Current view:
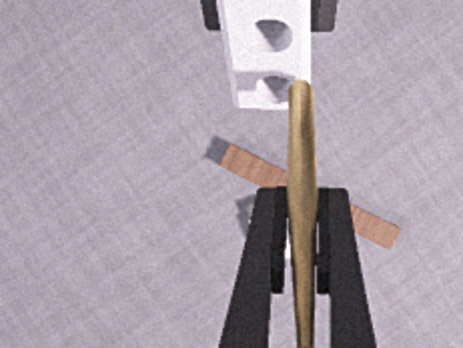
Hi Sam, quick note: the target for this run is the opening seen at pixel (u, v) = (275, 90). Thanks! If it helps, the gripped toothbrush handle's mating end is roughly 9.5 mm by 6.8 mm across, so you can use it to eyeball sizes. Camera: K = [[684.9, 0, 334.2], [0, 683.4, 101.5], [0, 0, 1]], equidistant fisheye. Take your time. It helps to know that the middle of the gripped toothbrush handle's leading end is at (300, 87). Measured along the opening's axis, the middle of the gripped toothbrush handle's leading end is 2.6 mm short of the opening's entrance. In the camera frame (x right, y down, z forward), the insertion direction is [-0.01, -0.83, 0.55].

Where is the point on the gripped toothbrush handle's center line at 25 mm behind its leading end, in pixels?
(301, 150)

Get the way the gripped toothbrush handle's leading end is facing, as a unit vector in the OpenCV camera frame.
[-0.05, -0.63, 0.78]

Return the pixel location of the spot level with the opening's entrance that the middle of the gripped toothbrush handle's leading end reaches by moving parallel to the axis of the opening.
(300, 79)

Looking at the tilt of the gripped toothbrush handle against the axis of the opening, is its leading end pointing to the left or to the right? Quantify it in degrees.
left, 1°

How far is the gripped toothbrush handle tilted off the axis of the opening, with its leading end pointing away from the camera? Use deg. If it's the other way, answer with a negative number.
18

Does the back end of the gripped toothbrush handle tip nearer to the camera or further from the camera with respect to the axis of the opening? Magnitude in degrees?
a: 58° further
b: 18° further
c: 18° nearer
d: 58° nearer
c

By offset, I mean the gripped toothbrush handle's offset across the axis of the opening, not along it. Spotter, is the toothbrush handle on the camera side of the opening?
Yes

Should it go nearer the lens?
No

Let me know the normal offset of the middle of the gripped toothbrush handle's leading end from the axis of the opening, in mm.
9 mm
